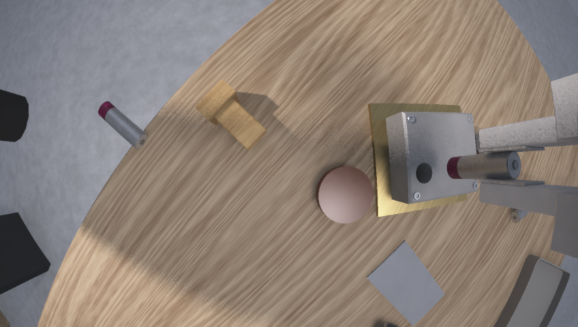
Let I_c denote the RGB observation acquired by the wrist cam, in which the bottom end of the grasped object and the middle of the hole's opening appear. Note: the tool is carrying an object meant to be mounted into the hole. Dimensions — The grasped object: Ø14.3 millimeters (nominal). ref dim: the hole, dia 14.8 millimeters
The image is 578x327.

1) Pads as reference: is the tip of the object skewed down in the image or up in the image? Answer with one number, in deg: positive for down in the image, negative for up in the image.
2
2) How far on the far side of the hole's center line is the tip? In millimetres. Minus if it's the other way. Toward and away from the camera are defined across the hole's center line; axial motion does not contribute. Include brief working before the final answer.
Tip at x=454, y=168, hole at x=424, y=173
Gap along the axis ≈ 22.0 mm
Pushed straight in, it lands at x=434, y=167
Its miss has a component of 10.3 px farther from the camera
Scale that way ≈ 1.08 px/mm
Offset = 10.3 / 1.08 = 9.5 mm
=> 9.5
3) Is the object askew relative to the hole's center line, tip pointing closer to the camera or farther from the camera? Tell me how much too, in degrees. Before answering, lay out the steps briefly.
If it were straight, the object would be seen about 42° from end-on
It's seen about 42° from end-on
Its tail end leans 42 - 42 = 0°
=> 0°
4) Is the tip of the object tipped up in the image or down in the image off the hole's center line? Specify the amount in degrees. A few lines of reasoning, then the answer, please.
Tip at x=454, y=168
50 mm back along its center line: x=514, y=164
If it were straight, that would be at x=514, y=168
The difference has a component of 3.8 px up in the image
At about 2.05 px/mm, that's 3.8 / 2.05 = 1.9 mm
Its tail end leans asin(1.9 / 50) = 2° that way, so its tip points down in the image
=> Down, 2°
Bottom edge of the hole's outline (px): x=423, y=183
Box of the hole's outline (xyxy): [415, 162, 432, 183]
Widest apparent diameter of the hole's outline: 21 px
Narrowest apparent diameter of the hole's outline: 16 px
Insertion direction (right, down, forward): [-0.08, 0.00, 1.00]
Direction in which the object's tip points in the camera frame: [-0.08, 0.04, 1.00]
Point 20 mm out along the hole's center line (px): x=441, y=173
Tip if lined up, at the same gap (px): x=443, y=174
